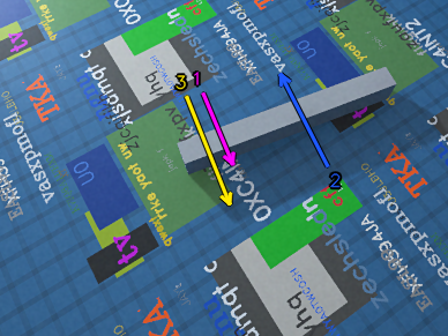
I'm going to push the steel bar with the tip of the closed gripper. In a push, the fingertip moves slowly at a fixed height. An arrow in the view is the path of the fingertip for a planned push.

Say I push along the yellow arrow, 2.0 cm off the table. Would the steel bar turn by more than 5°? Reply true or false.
true
